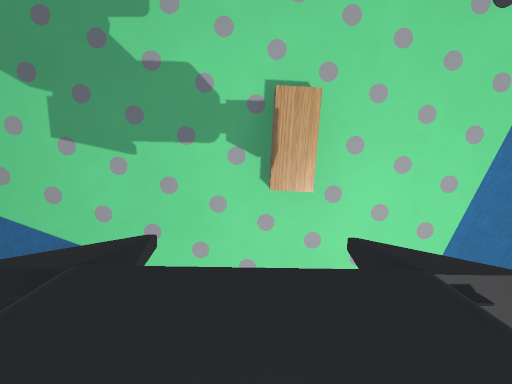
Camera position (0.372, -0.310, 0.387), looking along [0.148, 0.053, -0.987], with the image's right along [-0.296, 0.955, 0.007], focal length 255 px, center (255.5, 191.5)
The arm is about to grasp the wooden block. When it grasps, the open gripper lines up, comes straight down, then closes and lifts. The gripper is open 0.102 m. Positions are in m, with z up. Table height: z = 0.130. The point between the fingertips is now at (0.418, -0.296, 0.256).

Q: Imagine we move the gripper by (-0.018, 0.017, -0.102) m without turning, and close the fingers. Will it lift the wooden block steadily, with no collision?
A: No

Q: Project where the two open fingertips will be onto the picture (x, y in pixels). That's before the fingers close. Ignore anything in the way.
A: (221, 189) and (331, 191)

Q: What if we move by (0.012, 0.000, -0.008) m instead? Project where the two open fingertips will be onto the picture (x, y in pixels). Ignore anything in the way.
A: (157, 254) and (335, 257)

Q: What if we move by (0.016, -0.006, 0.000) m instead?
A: (139, 263) and (327, 266)

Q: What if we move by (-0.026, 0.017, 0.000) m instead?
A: (200, 204) and (394, 207)

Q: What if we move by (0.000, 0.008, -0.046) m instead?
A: (192, 221) and (334, 223)

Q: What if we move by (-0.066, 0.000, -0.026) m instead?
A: (199, 123) and (370, 127)

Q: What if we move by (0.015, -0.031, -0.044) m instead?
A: (132, 226) and (276, 228)

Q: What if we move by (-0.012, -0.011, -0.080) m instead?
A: (183, 189) and (305, 192)

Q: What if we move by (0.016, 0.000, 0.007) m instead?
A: (144, 273) and (341, 276)
